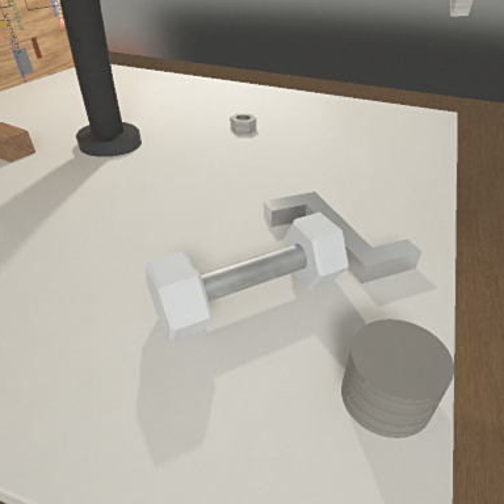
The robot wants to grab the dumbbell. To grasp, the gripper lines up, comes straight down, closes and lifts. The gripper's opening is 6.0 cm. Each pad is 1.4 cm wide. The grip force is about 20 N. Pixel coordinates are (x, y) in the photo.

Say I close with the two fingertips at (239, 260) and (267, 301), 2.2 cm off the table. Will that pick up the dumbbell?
Yes
